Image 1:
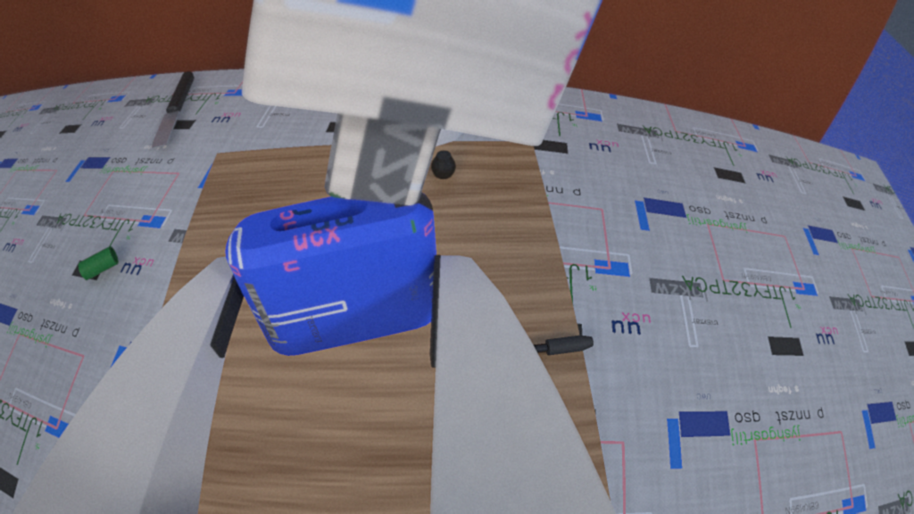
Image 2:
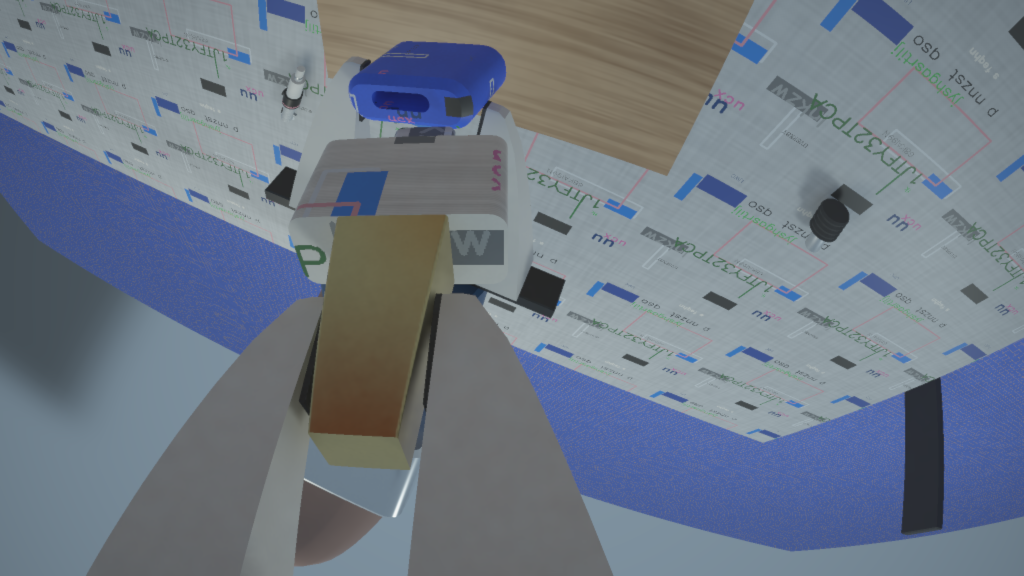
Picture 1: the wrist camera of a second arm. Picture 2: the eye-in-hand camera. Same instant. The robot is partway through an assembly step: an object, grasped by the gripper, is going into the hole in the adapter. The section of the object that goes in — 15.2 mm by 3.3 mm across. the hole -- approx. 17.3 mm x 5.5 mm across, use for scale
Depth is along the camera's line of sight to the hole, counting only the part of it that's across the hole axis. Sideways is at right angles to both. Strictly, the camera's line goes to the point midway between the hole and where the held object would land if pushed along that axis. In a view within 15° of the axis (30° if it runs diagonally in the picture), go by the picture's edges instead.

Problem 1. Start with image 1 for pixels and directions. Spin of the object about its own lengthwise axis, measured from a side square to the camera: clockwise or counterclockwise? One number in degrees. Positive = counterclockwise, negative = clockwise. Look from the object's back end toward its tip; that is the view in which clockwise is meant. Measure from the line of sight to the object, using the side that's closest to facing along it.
+13

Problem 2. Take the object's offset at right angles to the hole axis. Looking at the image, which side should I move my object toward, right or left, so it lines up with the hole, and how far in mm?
Left, 9.3 mm

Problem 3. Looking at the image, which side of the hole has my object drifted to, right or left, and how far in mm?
Right, 9.3 mm

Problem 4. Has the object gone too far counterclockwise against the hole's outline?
No

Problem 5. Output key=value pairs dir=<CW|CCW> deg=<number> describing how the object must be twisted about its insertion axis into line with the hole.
dir=CCW deg=2

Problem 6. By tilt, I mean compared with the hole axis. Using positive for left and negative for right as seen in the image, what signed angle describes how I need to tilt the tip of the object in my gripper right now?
-19°

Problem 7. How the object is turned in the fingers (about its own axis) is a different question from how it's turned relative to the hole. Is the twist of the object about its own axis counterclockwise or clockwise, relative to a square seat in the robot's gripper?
clockwise

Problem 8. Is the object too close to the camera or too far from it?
Too close

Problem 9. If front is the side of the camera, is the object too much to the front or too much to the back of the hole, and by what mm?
Too much to the front, 5.7 mm.

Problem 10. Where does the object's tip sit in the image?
(371, 195)

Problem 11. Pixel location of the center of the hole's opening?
(318, 213)

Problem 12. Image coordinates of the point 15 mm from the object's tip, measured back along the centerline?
(393, 108)

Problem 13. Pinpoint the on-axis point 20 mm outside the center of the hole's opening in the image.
(292, 108)

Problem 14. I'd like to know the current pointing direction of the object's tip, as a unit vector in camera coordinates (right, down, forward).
[-0.30, 0.75, 0.59]

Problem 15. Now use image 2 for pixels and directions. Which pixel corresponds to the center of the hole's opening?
(399, 101)

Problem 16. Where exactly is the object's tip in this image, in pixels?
(425, 132)

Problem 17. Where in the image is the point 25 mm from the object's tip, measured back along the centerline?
(411, 191)

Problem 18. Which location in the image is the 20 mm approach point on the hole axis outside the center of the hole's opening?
(358, 140)

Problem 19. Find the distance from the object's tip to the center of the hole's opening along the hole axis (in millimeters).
5.1 mm

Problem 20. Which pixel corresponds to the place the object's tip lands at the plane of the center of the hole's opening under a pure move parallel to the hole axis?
(434, 122)

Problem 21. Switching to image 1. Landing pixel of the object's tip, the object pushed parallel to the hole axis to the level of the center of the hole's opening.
(376, 221)
